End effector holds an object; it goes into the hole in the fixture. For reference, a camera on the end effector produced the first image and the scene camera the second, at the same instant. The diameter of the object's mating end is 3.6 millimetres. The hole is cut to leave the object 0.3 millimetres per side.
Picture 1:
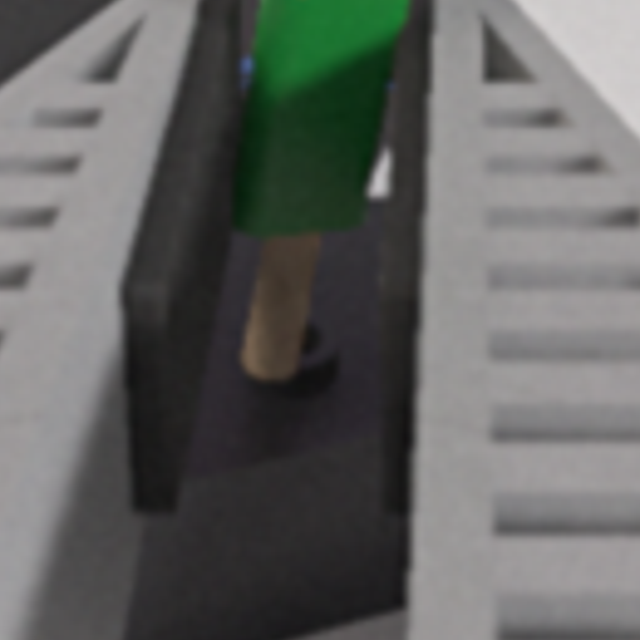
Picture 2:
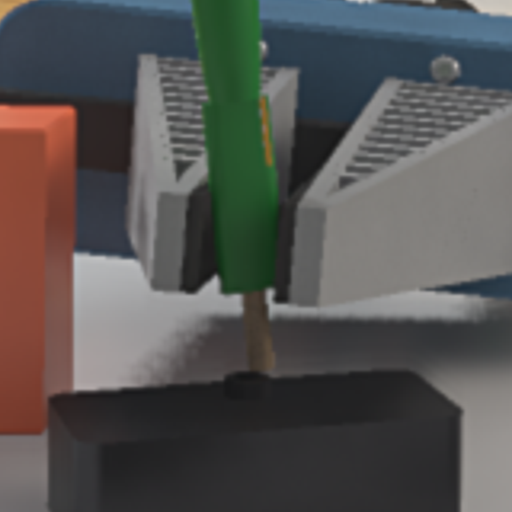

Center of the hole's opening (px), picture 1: (293, 337)
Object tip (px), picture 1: (269, 363)
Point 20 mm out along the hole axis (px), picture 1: (306, 77)
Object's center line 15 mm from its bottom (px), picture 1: (305, 168)
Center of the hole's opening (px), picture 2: (247, 376)
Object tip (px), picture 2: (261, 368)
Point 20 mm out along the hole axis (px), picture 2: (249, 235)
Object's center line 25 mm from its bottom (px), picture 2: (244, 194)
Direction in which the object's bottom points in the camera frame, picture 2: [0.09, 0.99, 0.04]
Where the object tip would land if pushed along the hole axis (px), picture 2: (261, 371)
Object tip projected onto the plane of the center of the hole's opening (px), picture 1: (269, 367)
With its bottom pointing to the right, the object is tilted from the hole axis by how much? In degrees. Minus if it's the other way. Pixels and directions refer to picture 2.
6
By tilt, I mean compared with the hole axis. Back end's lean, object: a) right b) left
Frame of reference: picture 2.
b
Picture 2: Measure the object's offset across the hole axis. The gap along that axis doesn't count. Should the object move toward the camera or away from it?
toward
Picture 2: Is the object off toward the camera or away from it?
away
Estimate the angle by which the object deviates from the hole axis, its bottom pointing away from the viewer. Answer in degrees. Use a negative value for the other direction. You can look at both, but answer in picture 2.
-1
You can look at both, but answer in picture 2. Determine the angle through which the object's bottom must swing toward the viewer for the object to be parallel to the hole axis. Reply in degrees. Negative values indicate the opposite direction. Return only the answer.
-1
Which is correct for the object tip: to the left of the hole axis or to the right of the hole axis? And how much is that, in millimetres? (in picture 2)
1.9 mm right
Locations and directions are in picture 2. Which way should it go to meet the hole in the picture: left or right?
Left
